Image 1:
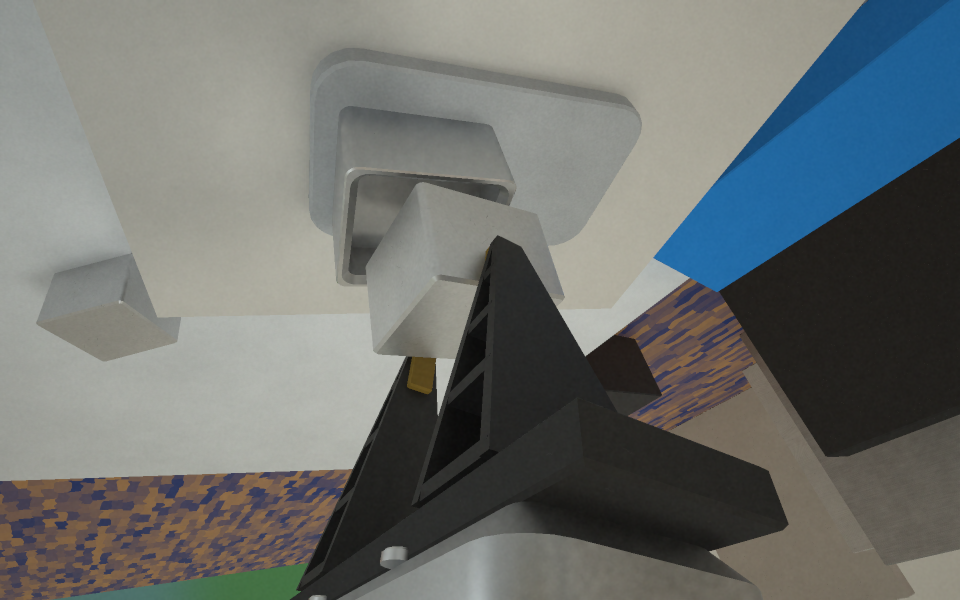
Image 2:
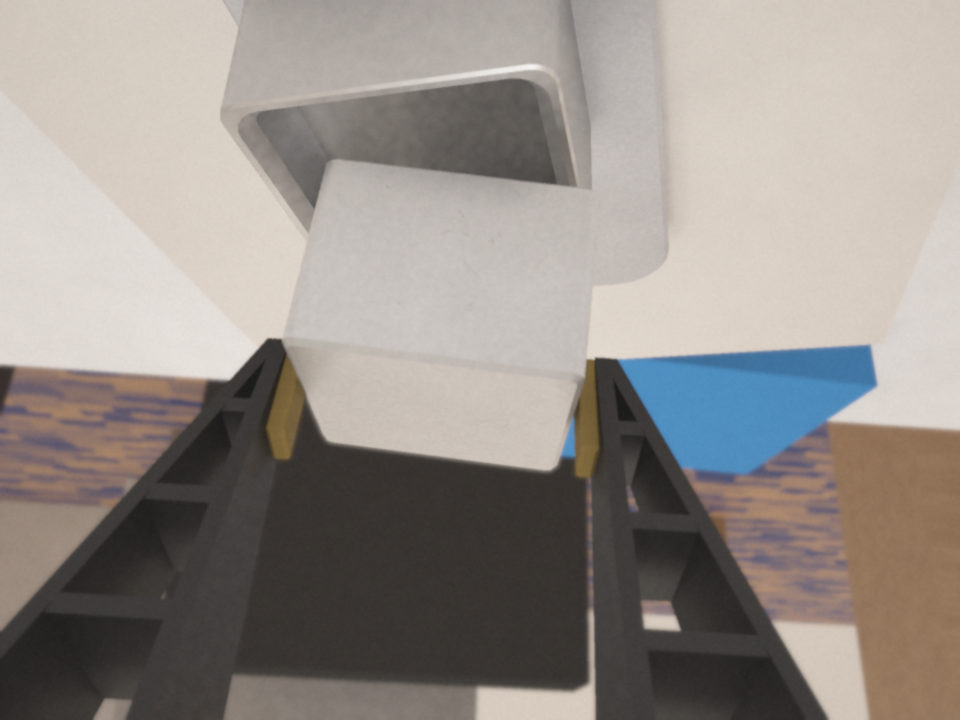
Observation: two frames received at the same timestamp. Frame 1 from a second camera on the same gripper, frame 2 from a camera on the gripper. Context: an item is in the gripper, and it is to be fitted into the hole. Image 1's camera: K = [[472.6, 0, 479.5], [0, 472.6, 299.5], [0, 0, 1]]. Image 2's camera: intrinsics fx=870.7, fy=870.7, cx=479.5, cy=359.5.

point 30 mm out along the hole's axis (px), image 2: [408, 392]
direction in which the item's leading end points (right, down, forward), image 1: [-0.19, -0.85, 0.49]
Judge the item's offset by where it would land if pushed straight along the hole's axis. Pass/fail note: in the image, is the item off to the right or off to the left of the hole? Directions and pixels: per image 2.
Off to the right
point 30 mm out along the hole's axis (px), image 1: [441, 329]
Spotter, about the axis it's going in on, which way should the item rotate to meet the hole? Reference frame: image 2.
Counterclockwise
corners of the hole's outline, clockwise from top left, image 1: [359, 179], [504, 191], [467, 280], [348, 280]
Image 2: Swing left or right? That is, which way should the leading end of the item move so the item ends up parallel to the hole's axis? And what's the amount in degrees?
left, 5.1°
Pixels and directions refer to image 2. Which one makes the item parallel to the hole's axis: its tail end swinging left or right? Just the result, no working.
right
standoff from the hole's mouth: 5 mm
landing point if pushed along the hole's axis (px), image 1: [446, 227]
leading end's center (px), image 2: [463, 244]
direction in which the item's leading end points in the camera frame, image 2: [0.13, -0.90, 0.41]
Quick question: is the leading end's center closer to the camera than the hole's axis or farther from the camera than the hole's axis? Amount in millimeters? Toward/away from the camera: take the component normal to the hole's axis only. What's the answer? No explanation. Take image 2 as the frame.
farther, 4 mm
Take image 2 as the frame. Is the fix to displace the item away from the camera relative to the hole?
No
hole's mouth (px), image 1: [422, 238]
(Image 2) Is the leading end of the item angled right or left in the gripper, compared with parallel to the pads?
right
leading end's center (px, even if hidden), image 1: [449, 240]
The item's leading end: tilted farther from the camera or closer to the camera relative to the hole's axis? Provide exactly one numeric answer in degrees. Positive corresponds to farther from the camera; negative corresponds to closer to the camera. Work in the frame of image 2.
-1.3
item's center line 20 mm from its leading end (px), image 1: [463, 304]
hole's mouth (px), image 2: [424, 195]
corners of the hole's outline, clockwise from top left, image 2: [247, 124], [531, 88], [570, 254], [348, 273]
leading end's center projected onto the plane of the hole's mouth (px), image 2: [465, 216]
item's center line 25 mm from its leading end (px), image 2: [436, 406]
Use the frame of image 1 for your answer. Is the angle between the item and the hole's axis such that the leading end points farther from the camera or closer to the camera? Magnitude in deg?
closer, 4.8°
